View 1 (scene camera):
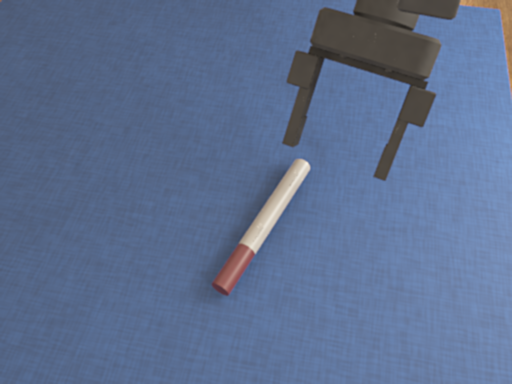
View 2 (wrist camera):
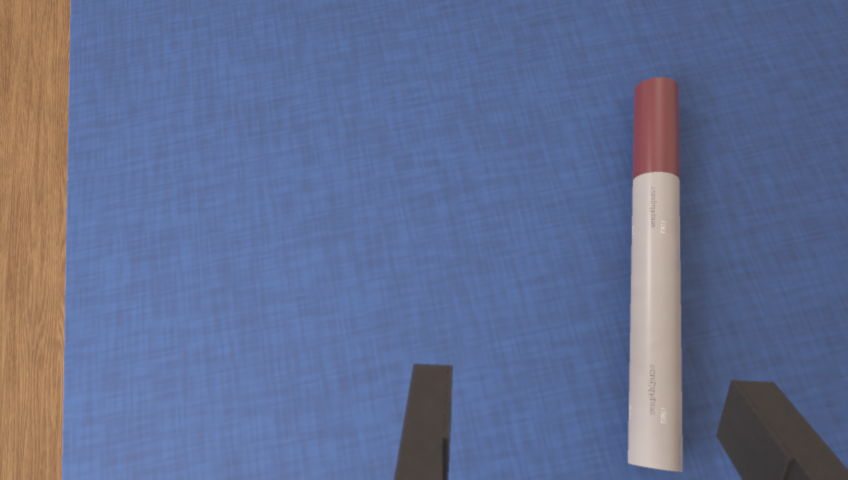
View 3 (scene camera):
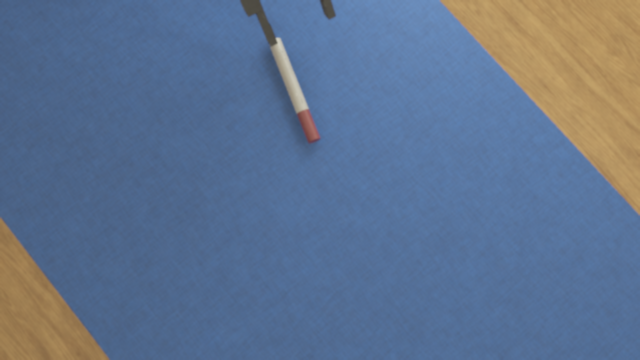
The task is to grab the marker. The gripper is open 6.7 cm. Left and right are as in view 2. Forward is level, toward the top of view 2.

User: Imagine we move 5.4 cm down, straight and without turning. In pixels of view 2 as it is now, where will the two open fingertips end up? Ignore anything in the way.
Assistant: (453, 397) and (648, 408)

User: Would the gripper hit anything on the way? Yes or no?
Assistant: Yes
